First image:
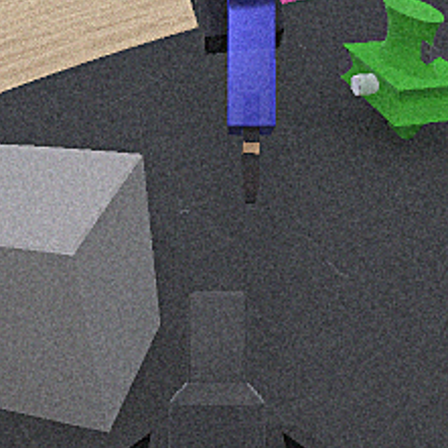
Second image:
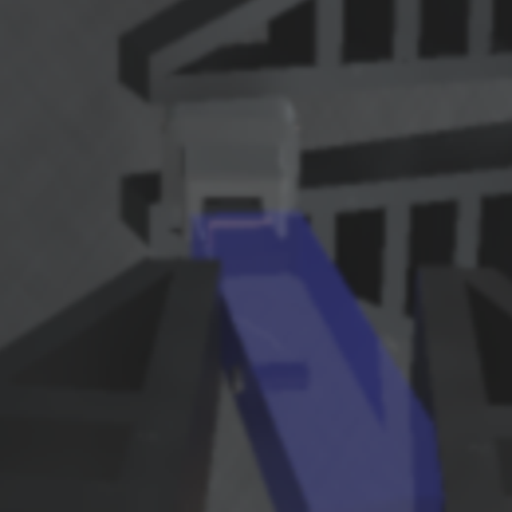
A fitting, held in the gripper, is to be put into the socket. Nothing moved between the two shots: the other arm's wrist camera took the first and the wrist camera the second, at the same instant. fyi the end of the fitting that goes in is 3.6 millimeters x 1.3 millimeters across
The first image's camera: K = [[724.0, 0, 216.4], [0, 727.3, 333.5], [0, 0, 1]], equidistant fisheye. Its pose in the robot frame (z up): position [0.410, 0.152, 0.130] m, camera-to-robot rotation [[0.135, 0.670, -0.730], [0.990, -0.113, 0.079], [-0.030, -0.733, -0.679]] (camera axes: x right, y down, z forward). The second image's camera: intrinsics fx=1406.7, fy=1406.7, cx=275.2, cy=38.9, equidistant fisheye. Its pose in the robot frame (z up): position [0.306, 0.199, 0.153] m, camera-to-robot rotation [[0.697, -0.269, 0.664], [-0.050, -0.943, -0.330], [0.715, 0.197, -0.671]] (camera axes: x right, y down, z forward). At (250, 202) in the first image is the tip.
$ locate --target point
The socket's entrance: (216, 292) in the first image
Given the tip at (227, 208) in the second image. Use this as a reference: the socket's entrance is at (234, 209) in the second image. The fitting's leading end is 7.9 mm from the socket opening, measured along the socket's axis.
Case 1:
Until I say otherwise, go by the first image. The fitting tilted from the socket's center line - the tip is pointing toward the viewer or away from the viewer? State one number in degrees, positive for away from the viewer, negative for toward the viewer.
7
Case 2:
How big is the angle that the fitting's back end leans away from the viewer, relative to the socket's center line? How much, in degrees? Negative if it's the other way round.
-7
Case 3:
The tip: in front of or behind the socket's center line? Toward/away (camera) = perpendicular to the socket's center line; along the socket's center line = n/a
behind
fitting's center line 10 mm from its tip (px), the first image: (250, 89)
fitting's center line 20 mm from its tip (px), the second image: (293, 346)
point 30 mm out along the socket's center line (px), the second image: (256, 423)
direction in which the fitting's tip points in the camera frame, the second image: [-0.19, -0.22, 0.96]
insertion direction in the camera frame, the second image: [-0.06, -0.22, 0.97]
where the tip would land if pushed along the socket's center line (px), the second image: (224, 168)
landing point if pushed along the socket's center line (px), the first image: (250, 293)
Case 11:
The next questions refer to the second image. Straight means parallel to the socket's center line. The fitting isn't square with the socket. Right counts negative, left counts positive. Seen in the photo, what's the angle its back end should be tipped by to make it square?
7°
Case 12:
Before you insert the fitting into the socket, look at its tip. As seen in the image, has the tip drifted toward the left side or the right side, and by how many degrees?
The left side, 7 degrees
